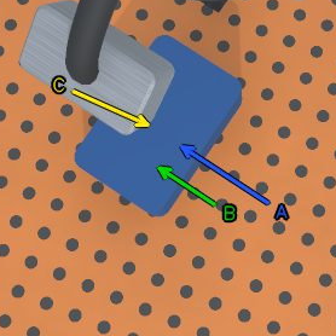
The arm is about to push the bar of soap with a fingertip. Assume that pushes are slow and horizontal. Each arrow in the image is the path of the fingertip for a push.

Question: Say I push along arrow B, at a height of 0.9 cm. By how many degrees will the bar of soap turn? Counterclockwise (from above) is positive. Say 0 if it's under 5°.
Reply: -17
